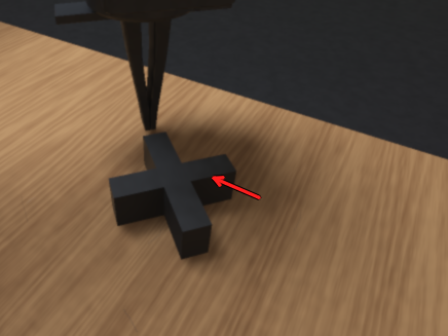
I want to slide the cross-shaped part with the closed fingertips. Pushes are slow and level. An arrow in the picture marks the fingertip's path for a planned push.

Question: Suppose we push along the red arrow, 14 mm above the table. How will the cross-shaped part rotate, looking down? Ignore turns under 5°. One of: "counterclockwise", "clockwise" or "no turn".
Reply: counterclockwise
